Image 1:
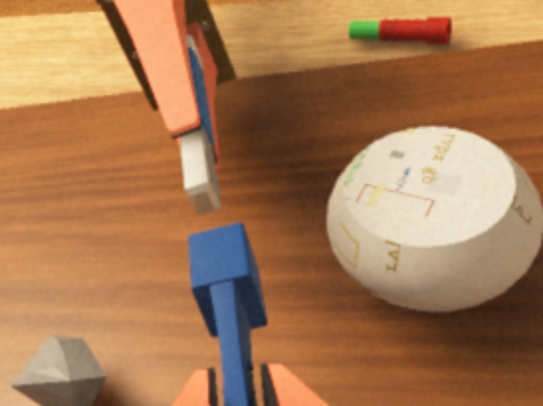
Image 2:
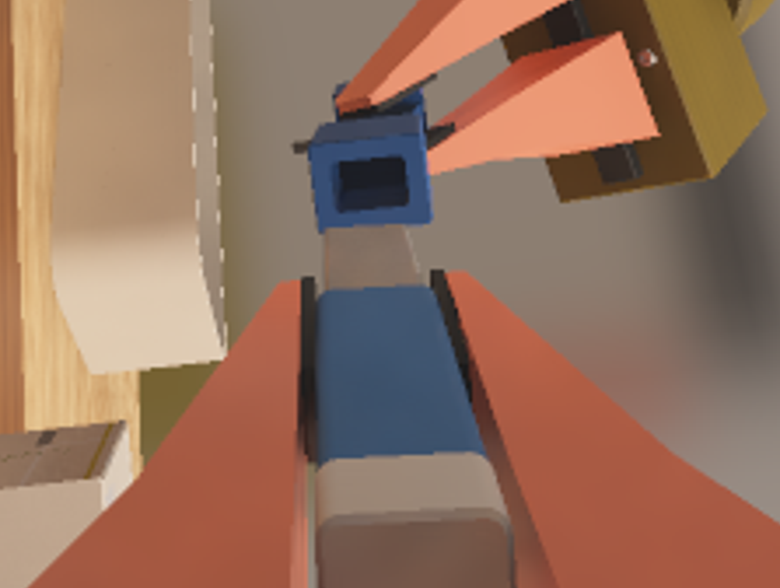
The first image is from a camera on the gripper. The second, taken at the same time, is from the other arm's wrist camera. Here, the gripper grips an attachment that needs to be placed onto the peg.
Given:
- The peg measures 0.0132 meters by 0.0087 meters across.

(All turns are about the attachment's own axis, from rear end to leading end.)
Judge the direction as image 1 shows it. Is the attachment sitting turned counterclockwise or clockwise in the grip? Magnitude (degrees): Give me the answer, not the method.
Counterclockwise, 12°

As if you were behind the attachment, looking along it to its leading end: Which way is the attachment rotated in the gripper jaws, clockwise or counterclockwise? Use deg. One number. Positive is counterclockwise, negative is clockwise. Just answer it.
+12

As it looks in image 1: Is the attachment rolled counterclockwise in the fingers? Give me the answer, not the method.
Yes
